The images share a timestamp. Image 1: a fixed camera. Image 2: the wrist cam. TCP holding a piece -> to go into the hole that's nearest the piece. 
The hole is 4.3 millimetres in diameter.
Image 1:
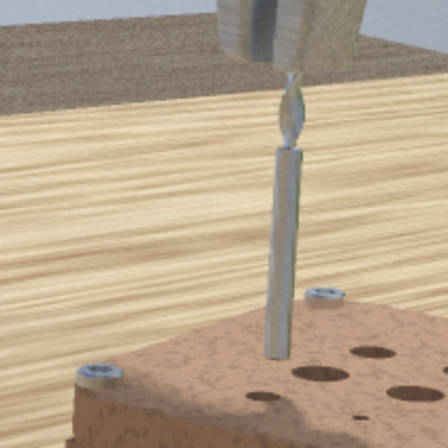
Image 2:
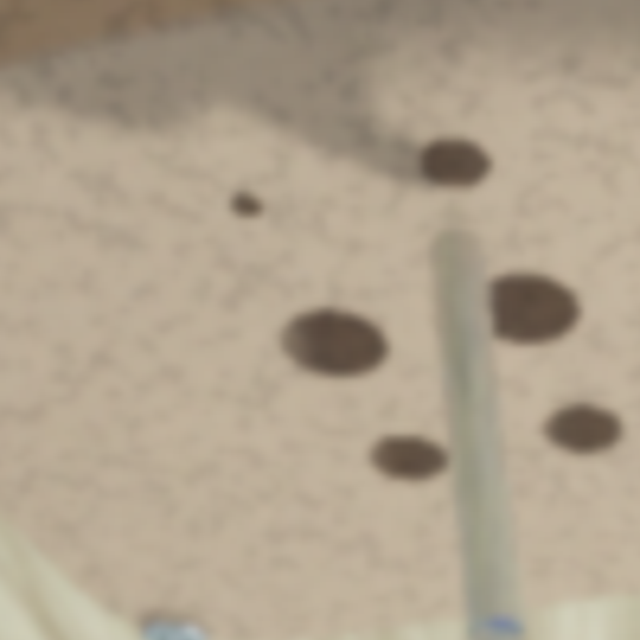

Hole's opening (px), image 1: [263, 396]
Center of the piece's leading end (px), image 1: [276, 359]
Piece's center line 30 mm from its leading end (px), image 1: [291, 111]
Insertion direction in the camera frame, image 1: [-0.10, 0.98, 0.18]
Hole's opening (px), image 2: [455, 163]
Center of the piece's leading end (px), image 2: [455, 240]
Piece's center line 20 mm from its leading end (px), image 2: [487, 542]
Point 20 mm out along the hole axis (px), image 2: [438, 438]
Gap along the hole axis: 4.3 mm
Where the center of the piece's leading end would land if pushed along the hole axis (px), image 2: [458, 185]
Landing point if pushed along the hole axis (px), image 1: [273, 394]
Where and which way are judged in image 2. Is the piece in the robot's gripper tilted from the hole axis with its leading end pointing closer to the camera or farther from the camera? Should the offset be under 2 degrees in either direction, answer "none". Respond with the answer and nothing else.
Closer
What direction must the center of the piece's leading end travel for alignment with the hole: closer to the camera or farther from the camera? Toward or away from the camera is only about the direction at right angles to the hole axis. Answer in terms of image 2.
Closer
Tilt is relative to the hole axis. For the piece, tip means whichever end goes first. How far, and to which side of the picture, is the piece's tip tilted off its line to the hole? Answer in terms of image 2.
8° to the left
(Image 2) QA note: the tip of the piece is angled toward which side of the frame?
Left
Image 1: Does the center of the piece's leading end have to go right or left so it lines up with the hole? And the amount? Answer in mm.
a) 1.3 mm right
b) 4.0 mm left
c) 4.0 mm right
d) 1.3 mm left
d
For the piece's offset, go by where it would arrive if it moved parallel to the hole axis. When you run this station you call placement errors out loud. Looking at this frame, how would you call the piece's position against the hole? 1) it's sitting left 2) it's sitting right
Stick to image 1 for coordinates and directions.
2
